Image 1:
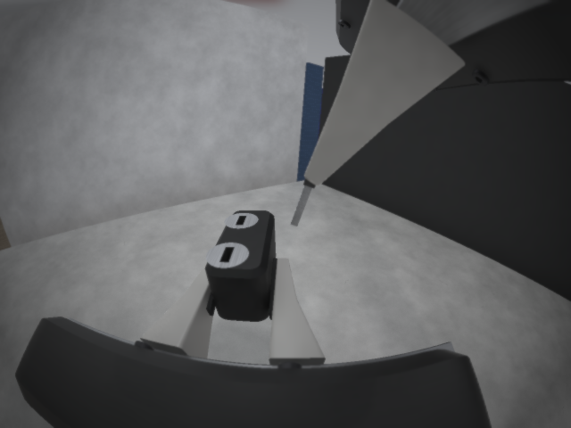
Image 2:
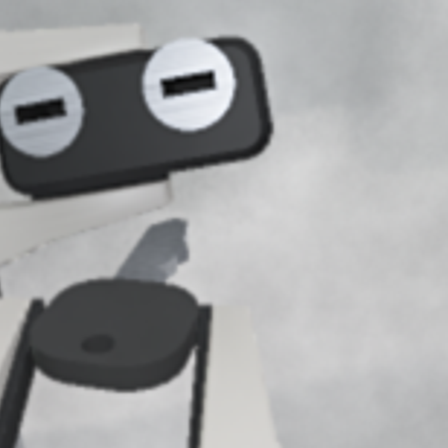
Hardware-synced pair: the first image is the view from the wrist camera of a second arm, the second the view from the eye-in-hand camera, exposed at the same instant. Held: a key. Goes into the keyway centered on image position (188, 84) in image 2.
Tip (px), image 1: (293,224)
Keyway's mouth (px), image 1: (241,220)
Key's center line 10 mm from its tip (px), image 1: (301,204)
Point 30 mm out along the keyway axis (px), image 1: (235,147)
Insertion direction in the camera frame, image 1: [0.00, 0.91, 0.41]
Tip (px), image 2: (181,226)
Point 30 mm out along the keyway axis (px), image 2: (164,72)
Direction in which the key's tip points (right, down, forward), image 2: [0.16, -0.31, 0.94]
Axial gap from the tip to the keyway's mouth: 0.7 mm
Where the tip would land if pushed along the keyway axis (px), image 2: (181,225)
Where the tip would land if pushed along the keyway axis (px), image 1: (293,226)
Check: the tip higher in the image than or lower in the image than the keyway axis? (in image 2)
Lower
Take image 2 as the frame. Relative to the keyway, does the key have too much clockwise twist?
Yes.
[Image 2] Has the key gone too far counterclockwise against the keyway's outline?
No
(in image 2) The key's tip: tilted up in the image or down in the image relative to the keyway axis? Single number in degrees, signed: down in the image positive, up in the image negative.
-17
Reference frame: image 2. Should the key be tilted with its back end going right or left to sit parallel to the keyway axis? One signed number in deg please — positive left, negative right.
-10
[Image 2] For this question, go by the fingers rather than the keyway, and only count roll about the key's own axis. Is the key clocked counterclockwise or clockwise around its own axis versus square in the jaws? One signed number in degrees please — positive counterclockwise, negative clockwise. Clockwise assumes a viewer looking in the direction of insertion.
2
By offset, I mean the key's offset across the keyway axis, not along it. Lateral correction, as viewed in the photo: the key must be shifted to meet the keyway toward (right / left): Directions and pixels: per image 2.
Right
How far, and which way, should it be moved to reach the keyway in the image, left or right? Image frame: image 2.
1.2 mm right
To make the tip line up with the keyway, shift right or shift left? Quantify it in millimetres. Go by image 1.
20.9 mm left
